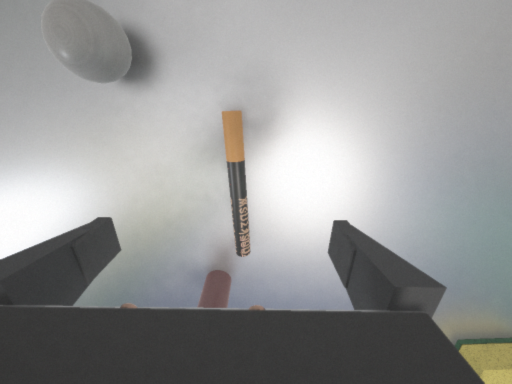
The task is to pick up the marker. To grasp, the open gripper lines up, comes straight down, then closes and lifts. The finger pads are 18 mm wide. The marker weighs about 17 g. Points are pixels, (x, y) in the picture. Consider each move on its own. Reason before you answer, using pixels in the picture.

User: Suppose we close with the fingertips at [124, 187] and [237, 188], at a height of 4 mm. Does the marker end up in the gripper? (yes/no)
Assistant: Way in: a finger hits the marker at [238, 203].
Answer: no

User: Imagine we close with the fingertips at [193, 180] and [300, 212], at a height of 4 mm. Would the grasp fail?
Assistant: Way in: clear.
The fingers overlap it by 12 mm from their tips.
Width at the pads: 21 mm
Once gripped, the pads press on it head-on.
Weight: about 17 g
Center of mass: [238, 190], 5 mm horizontally from the middle of where it's gripped
The pads can hold that.
Answer: No.

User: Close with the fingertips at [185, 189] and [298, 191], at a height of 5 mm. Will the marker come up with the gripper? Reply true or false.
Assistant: Way in: clear.
The fingers overlap it by 11 mm from their tips.
Width at the pads: 16 mm
Once gripped, the pads press on it head-on.
Weight: about 17 g
Center of mass: [238, 190], 1 mm horizontally from the middle of where it's gripped
The pads can hold that.
Answer: true
